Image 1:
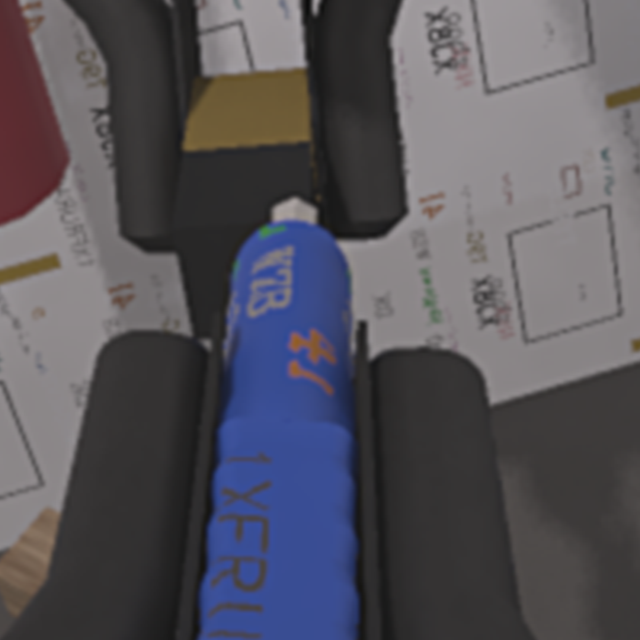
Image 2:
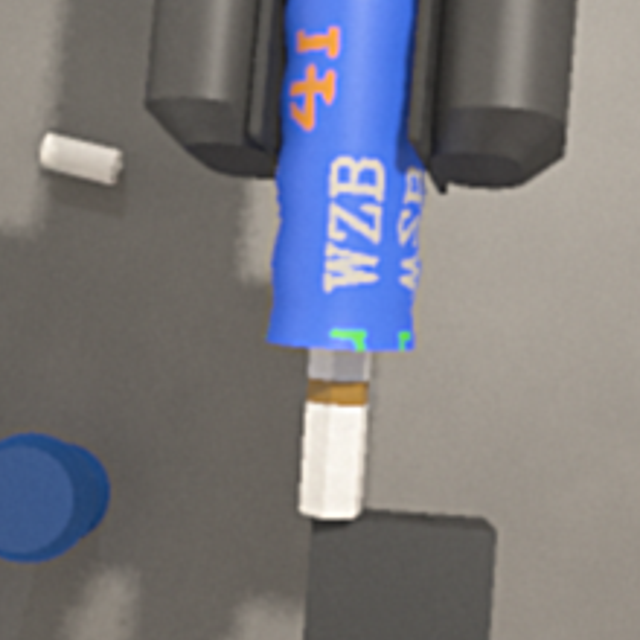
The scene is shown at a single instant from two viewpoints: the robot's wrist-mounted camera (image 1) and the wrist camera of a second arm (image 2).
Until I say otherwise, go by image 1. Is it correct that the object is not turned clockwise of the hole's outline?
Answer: No

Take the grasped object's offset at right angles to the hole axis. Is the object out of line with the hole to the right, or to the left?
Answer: right

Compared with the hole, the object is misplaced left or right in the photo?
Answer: Right

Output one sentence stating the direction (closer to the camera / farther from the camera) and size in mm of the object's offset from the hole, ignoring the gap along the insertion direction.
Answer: The object is 6.9 mm closer to the camera.

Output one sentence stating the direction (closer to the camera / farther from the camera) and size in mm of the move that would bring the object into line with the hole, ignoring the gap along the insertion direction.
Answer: Move it 6.9 mm farther from the camera.

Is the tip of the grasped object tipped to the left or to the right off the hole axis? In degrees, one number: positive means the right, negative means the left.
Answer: 1

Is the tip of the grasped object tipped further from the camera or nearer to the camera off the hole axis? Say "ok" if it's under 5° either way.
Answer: further

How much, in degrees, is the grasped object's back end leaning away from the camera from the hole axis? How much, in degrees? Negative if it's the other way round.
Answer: -7

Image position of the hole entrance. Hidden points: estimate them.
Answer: (249, 281)

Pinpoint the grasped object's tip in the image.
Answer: (294, 218)

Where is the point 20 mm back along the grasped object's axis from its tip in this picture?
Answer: (288, 378)

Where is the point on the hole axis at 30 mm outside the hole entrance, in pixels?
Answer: (229, 610)

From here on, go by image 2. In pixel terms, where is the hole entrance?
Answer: (404, 516)

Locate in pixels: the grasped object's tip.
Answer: (330, 512)

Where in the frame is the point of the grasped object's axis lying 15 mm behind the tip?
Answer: (346, 259)

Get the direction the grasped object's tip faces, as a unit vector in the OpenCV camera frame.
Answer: [-0.06, 0.99, 0.08]

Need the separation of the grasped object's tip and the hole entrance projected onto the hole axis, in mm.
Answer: 0.4

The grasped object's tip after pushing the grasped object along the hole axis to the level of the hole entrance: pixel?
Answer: (330, 518)

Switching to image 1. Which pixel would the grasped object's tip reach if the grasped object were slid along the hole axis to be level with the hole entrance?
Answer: (294, 215)
